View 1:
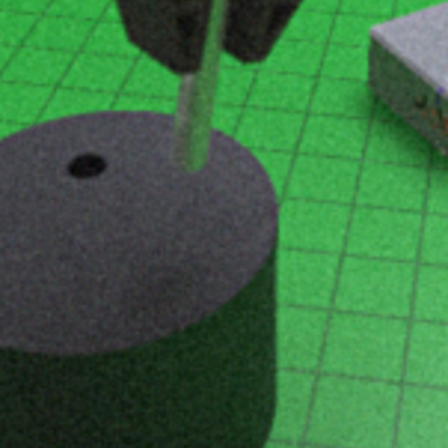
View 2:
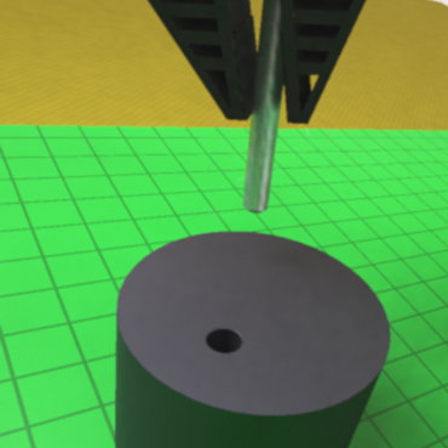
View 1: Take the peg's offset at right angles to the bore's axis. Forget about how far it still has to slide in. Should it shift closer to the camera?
No

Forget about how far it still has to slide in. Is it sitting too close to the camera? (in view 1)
Yes

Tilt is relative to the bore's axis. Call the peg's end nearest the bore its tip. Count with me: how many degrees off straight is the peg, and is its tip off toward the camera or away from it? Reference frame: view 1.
3 degrees, away from the camera.

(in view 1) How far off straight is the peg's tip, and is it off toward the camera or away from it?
3°, away from the camera

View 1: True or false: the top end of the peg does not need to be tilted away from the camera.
False

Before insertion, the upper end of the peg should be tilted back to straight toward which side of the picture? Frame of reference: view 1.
Left

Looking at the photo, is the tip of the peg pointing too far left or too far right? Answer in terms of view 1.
It's pointing too far left.

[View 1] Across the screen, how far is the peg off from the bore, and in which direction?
15 mm to the right

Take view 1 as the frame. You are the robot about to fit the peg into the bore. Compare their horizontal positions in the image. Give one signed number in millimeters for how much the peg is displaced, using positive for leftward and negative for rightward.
-15 mm
